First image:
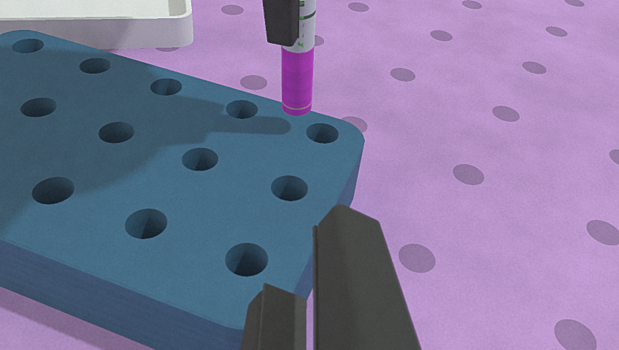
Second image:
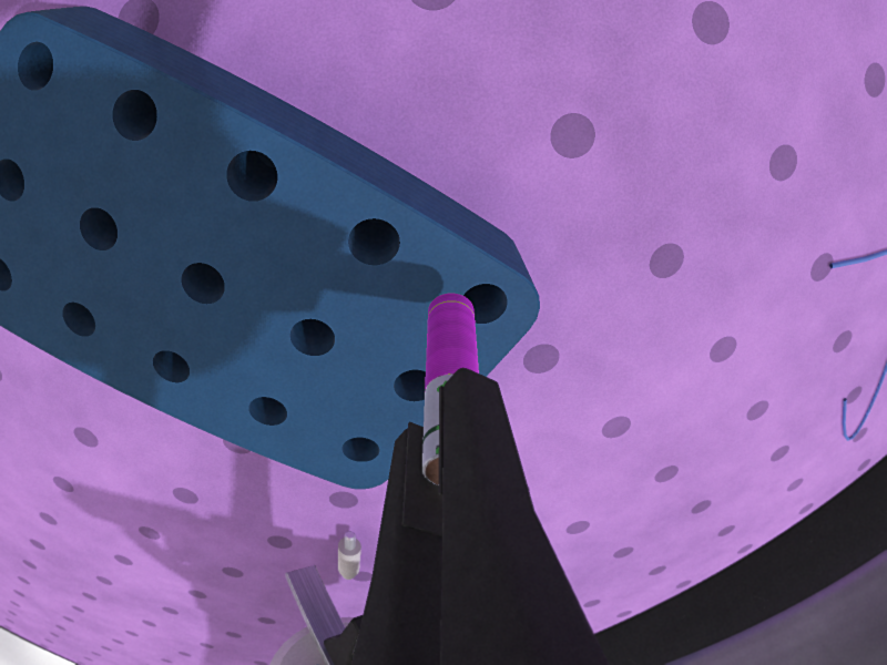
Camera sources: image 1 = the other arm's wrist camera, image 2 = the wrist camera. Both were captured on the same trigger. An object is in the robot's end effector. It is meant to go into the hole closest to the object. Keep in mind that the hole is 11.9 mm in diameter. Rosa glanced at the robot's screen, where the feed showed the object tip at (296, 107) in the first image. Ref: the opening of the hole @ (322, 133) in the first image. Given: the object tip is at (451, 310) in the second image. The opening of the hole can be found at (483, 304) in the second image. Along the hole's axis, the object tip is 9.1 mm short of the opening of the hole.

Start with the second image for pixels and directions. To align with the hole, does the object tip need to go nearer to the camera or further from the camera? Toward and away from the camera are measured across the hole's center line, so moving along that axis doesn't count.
further

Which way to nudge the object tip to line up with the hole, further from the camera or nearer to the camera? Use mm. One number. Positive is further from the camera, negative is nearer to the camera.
6

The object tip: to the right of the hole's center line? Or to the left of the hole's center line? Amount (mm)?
left, 8 mm

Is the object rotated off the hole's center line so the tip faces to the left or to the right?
right

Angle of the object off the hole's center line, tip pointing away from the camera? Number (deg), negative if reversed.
-3

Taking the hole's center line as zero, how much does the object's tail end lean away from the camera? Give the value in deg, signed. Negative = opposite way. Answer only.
3
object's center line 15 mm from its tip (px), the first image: (297, 71)
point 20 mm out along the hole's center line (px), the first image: (328, 85)
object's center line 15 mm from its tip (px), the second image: (451, 354)
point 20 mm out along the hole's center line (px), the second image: (497, 353)
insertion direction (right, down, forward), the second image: [-0.08, -0.58, 0.81]
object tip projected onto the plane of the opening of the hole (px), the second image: (447, 290)
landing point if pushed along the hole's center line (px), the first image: (294, 127)
